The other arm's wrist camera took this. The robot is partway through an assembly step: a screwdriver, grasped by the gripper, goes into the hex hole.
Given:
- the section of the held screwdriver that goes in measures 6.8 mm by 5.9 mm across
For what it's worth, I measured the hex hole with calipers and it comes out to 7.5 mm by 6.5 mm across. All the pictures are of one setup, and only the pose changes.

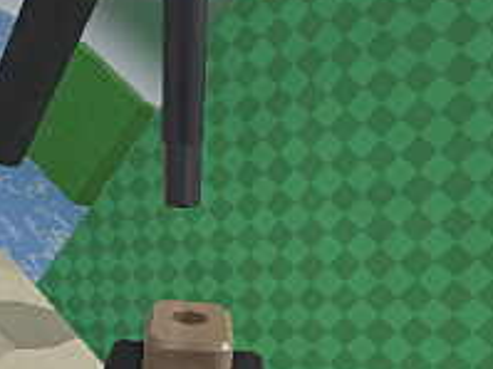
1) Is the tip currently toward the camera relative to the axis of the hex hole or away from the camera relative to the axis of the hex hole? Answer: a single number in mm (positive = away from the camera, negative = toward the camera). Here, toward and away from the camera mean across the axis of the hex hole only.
-2.4

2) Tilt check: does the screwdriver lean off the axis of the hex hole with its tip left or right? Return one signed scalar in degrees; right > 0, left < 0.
+3

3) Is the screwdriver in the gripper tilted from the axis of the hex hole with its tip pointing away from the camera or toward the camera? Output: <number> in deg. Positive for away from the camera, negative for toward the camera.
+1

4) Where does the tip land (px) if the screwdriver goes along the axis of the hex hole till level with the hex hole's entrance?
(172, 320)

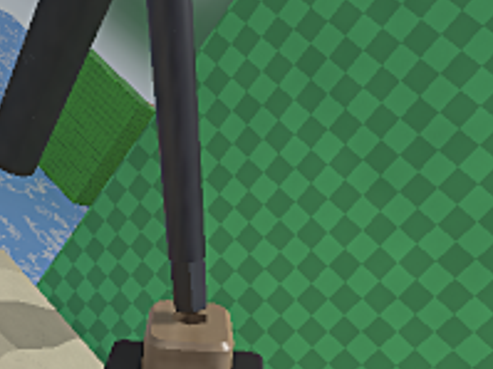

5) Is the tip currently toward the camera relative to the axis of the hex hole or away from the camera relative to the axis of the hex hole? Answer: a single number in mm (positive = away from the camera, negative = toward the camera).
-0.2

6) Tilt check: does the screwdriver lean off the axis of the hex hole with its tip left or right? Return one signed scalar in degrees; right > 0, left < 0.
+8

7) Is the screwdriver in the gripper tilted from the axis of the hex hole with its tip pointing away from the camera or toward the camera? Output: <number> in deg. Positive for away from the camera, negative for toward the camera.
+4

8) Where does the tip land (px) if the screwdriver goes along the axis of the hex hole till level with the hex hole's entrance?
(189, 318)

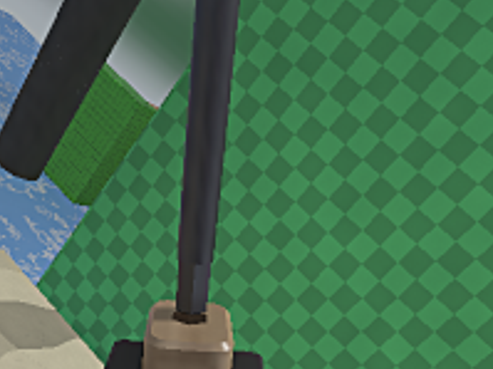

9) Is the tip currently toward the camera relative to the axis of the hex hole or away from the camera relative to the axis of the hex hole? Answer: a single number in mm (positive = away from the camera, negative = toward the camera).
+1.8

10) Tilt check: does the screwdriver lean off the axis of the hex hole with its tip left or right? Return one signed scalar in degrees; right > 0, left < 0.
0

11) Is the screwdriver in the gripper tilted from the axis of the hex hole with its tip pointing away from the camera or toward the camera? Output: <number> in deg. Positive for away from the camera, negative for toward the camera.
+1

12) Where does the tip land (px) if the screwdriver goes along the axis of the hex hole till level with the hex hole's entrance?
(190, 314)

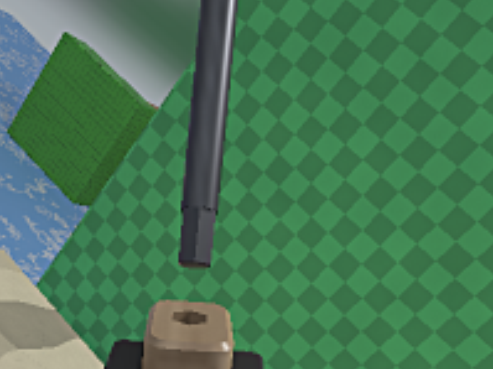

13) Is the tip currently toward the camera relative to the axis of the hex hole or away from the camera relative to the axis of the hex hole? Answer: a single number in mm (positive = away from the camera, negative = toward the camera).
+0.2

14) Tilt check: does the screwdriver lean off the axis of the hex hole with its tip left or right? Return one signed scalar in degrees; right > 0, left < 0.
-1

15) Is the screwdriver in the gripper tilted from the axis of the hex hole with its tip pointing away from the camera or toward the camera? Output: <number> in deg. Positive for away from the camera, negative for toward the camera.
-26

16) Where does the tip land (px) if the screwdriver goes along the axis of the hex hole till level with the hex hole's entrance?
(189, 317)

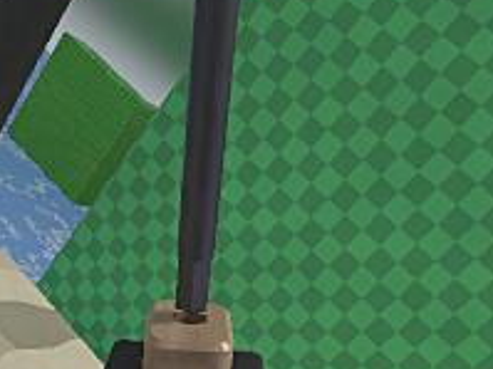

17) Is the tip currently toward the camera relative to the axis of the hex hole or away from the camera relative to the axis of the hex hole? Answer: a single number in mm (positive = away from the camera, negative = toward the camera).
+0.2

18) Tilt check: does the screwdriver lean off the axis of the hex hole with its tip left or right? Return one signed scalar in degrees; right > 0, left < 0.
0

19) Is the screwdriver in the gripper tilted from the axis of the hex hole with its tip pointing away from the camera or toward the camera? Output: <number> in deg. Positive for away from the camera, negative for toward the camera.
0

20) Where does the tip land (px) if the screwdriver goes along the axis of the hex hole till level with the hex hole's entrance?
(189, 317)
